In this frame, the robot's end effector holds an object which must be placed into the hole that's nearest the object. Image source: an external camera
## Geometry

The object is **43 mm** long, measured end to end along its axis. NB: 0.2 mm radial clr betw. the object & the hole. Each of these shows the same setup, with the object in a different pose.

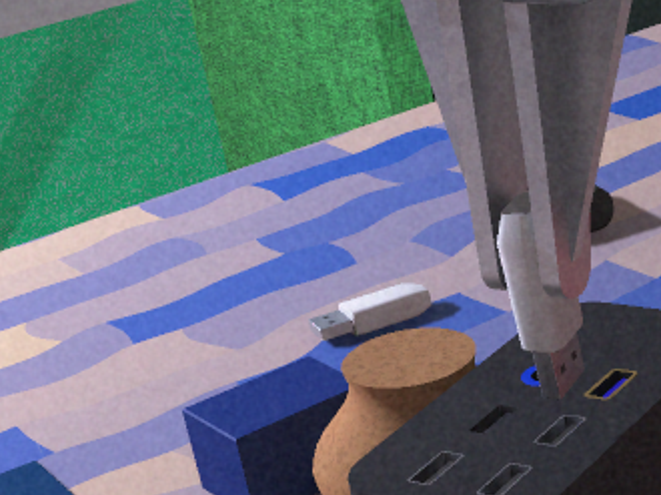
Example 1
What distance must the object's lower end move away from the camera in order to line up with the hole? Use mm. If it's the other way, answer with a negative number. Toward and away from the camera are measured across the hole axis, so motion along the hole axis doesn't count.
-3.5

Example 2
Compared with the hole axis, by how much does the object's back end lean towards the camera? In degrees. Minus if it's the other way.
+5

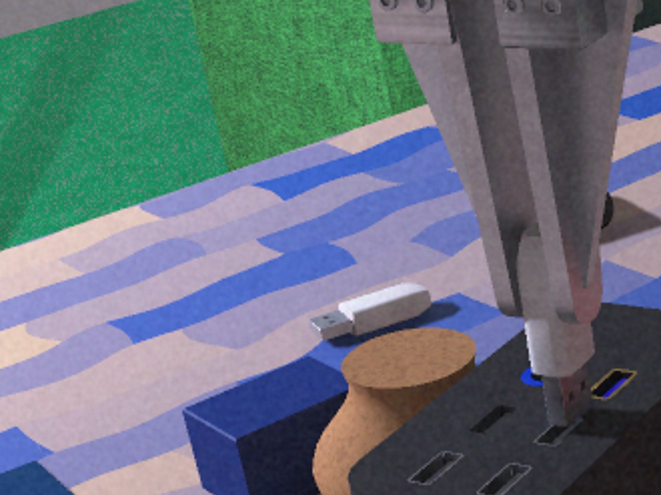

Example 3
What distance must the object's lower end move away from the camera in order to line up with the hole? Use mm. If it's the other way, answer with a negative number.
-3.6

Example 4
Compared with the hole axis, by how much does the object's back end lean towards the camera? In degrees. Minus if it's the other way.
0

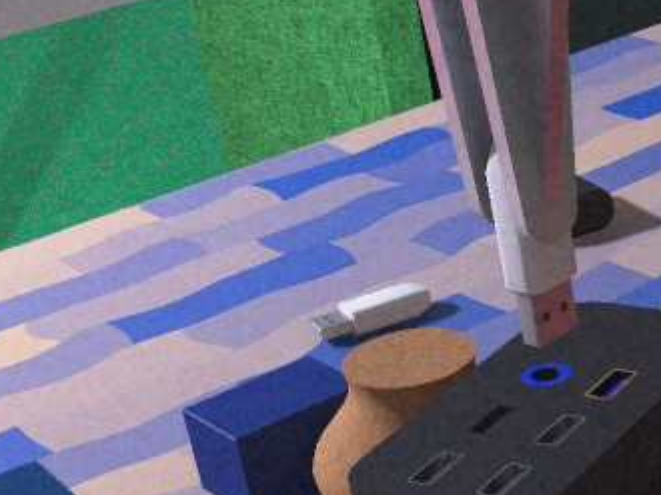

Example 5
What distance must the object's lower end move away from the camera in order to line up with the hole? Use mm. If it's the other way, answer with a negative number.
+4.0

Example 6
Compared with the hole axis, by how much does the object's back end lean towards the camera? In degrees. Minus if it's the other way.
-1
